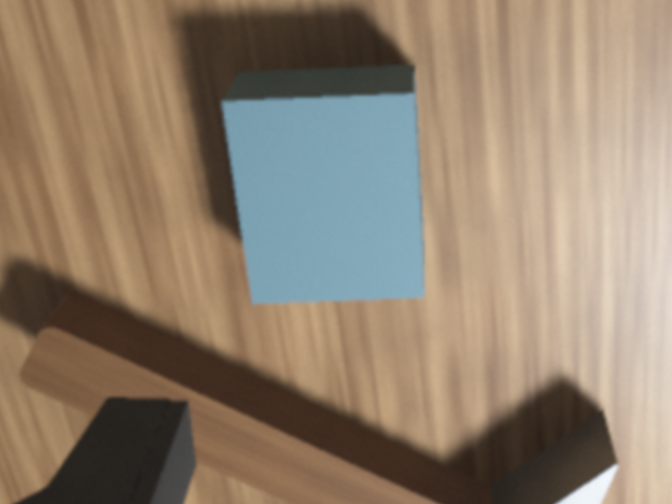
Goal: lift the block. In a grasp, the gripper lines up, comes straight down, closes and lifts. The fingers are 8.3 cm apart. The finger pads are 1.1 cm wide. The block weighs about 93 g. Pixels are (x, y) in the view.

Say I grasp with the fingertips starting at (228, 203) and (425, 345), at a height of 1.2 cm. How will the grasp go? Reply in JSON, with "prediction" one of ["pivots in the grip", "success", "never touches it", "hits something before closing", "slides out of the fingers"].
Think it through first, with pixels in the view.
Way in: clear.
The fingers overlap it by 1.5 cm from their tips.
They meet a corner or a slope.
That's too steep for friction to hold.
Answer: {"prediction": "slides out of the fingers"}
